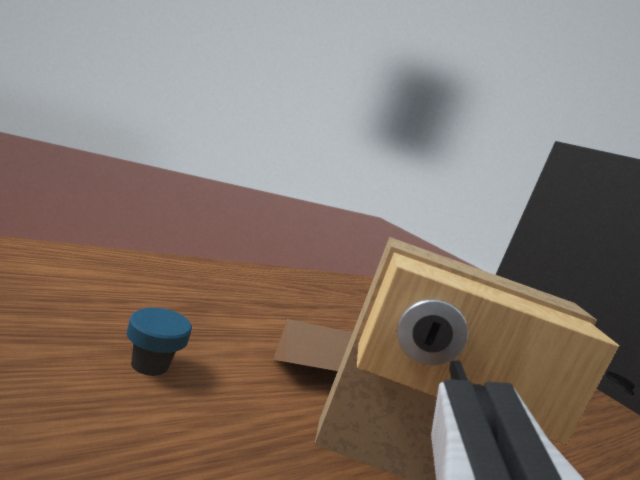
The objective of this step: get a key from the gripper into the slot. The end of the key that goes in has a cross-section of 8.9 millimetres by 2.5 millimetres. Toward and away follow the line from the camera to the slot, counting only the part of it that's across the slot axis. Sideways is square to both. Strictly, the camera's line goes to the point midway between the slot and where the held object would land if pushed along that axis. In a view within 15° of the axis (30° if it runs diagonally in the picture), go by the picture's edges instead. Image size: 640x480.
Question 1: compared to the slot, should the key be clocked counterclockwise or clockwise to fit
clockwise

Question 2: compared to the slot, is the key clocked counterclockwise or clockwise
counterclockwise

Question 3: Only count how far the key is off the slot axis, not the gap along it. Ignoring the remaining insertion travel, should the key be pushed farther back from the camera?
No.

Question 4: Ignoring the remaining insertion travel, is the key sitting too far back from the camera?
Yes.

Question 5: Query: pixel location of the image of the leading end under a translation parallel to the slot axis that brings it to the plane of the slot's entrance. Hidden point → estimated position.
(450, 359)

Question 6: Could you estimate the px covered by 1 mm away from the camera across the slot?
2.5

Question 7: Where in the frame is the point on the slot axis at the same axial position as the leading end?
(434, 339)

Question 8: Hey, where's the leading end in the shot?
(452, 365)

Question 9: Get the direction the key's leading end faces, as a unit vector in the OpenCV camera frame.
[0.04, -0.36, 0.93]

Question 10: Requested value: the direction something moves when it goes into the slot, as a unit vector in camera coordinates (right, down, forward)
[0.11, -0.19, 0.98]

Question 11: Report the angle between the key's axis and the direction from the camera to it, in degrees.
38

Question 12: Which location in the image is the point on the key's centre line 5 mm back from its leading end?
(456, 374)

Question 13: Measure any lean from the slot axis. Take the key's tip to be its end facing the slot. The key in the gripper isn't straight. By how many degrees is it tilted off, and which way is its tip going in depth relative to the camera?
11°, tip toward the camera

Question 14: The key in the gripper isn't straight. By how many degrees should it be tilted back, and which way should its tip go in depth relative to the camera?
11°, tip away from the camera
